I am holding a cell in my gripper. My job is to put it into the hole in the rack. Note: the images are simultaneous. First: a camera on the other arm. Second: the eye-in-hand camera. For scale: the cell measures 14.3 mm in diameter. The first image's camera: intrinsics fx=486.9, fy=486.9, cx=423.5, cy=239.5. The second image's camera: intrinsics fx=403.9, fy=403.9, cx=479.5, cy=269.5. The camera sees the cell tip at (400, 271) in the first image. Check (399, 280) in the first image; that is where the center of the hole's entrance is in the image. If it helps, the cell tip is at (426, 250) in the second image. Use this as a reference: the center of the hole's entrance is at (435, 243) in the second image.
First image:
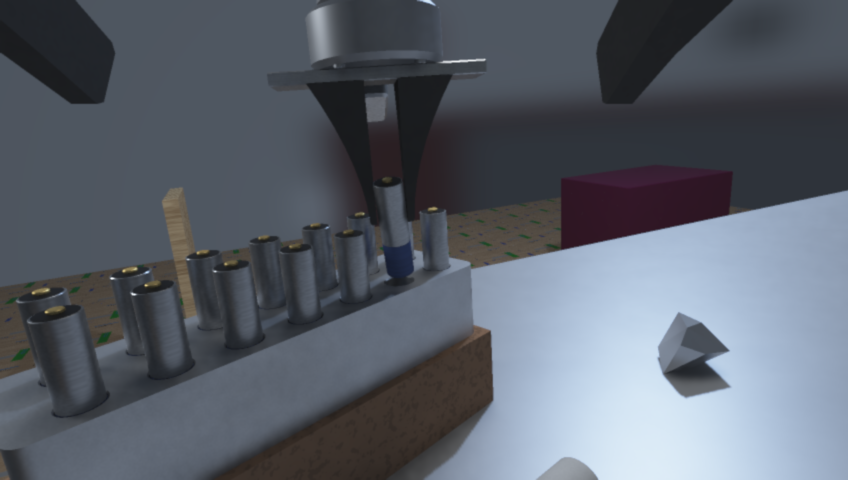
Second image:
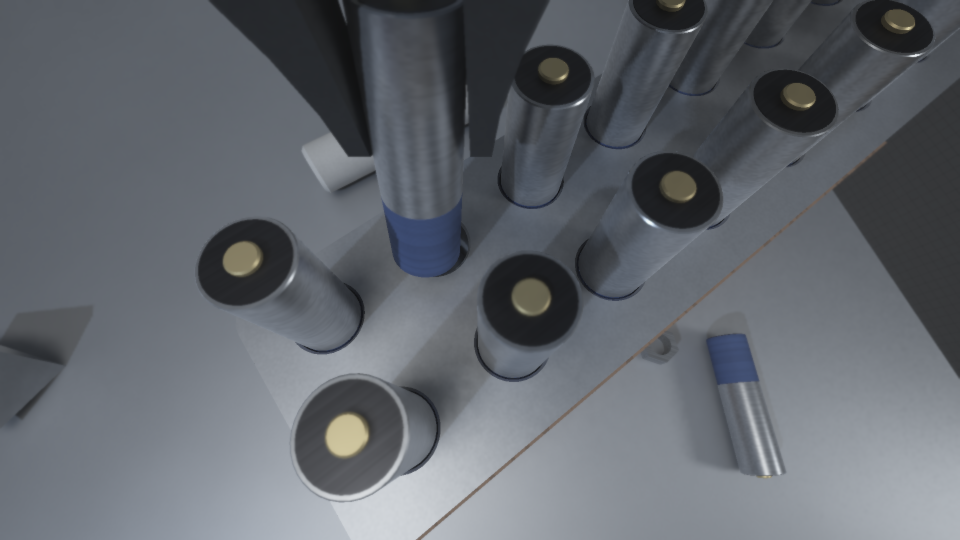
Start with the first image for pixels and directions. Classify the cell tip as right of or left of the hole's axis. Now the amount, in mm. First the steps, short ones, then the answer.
Leading end at (400, 271), hole at (399, 280)
Gap along the axis ≈ 4.0 mm
Pushed straight in, it lands at (401, 278)
Its miss has a component of 2.2 px right
Scale that way ≈ 1.93 px/mm
Offset = 2.2 / 1.93 = 1.1 mm
=> 1.1 mm right
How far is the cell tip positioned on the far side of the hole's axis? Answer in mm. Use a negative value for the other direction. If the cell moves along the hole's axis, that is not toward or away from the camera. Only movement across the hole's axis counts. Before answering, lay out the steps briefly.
The first image: leading end at (400, 271), hole at (399, 280)
The second image: leading end at (426, 250), hole at (435, 243)
Let g be the gap along the axis, d the offset away from the first image's camera, and s the offset to the right in the first image
s ≈ 1.1 mm
In the first image it looks 4.9 mm out along the axis: 0.94 g + 0.33 d = 4.9
In the second image it looks -0.9 mm out along the axis: 0.42 g - 0.86 d + 0.29 s = -0.9
Solving: g = 4.0 mm, d = 3.4 mm
=> 3.4
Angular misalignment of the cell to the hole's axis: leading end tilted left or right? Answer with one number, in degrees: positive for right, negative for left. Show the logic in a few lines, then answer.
Leading end at (400, 271)
50 mm back along its center line: (387, 181)
If it were straight, that would be at (392, 175)
The difference has a component of 5.3 px left
At about 2.07 px/mm, that's 5.3 / 2.07 = 2.6 mm
Its top leans asin(2.6 / 50) = 3° that way, so its leading end points right
=> 3
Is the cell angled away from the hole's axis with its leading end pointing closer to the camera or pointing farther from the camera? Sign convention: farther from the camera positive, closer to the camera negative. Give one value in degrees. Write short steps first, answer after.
If it were straight, the cell would be seen about 72° from end-on
It's seen about 59° from end-on
Its top leans 72 - 59 = 13° closer to the camera, so its leading end points farther from the camera
=> 13
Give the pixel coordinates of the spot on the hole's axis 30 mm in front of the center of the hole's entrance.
(394, 224)
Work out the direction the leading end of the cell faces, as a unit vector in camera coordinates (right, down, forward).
[0.10, 0.88, 0.47]
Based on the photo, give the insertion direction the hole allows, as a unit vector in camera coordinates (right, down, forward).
[0.07, 0.96, 0.25]
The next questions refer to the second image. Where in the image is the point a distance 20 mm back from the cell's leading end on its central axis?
(421, 181)
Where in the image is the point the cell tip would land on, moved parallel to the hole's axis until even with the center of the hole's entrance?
(428, 257)
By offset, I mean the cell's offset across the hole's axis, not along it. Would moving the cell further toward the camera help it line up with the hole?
No
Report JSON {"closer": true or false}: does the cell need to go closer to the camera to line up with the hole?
{"closer": false}
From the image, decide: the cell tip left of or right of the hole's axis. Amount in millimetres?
2.2 mm left
